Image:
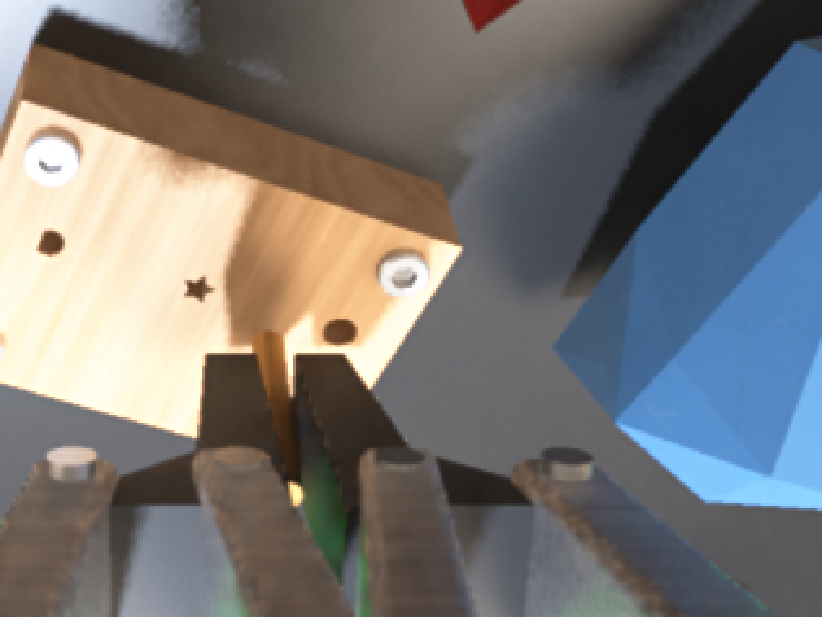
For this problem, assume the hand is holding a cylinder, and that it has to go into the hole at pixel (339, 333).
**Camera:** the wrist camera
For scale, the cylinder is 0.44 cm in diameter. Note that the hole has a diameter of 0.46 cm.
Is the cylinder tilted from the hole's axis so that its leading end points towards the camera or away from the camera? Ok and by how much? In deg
0°
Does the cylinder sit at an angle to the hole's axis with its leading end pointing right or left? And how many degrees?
0°
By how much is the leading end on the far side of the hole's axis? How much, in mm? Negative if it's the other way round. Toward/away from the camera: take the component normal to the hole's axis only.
-1.8
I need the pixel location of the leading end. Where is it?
(268, 343)
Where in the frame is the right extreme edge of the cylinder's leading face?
(284, 341)
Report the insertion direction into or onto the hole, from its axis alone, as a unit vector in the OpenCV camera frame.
[0.00, -0.64, 0.77]
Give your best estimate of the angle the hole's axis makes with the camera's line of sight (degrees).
40°
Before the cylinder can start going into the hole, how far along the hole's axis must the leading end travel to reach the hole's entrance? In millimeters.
2.4 mm
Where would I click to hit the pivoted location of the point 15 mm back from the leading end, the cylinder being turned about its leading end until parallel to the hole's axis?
(276, 421)
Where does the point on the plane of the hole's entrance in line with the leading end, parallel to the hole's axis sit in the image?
(267, 332)
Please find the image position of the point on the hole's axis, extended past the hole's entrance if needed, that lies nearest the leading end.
(341, 344)
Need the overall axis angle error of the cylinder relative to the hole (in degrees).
0°
